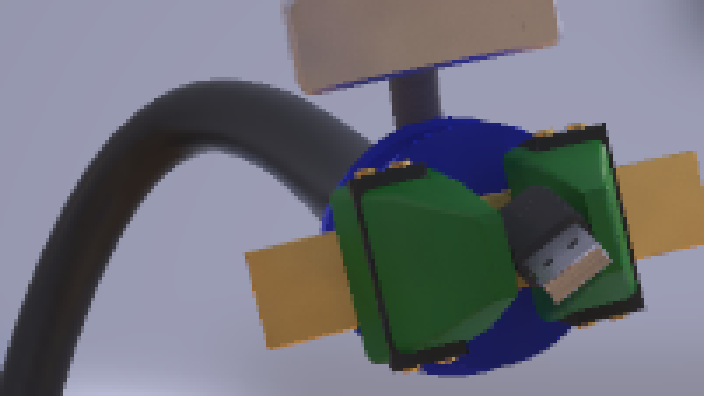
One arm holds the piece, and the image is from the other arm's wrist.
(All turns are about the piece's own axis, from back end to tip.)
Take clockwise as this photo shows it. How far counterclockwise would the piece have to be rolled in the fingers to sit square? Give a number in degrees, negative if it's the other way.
-26
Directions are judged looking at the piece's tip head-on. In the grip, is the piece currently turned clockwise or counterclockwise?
Counterclockwise
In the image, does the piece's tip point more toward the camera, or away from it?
Toward
